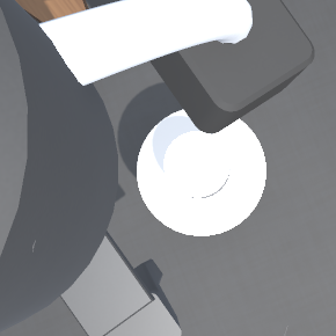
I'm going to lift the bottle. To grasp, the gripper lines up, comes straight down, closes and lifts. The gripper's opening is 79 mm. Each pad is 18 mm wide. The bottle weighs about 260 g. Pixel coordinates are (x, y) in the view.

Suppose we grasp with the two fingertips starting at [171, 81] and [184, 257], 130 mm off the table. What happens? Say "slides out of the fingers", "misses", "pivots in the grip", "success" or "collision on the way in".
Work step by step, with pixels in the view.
Way in: clear.
The fingers overlap it by 20 mm from their tips.
Width at the pads: 27 mm
Once gripped, the pads press on it about 5° from head-on.
Weight: about 260 g
Center of mass: [204, 176], 8 mm horizontally from the middle of where it's gripped
The pads can hold that.
Answer: success
